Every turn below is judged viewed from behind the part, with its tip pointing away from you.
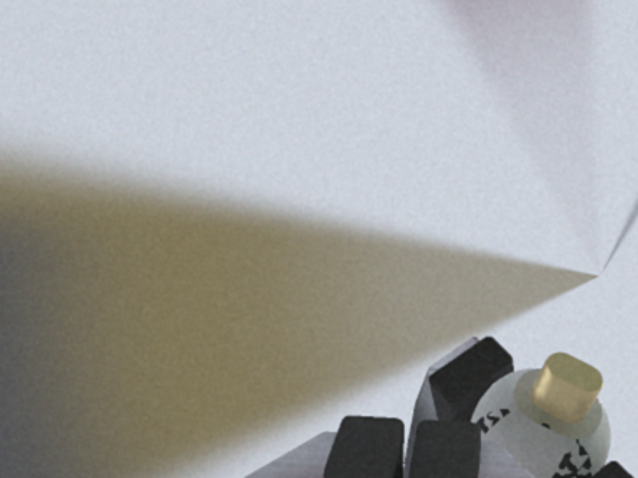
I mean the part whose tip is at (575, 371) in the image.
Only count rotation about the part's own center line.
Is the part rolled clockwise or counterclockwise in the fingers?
Clockwise
